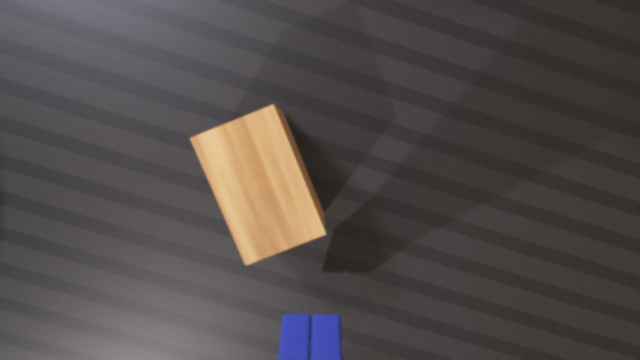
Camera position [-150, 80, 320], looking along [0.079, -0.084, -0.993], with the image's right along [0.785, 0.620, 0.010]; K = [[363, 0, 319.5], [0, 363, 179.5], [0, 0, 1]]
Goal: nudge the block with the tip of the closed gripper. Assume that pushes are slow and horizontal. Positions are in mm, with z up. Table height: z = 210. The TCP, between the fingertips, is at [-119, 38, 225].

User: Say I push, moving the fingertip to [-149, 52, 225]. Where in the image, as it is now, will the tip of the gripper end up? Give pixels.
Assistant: [257, 222]

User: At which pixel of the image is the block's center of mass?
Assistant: [266, 180]

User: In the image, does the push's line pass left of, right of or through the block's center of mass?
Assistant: Left of it

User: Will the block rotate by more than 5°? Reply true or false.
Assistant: true
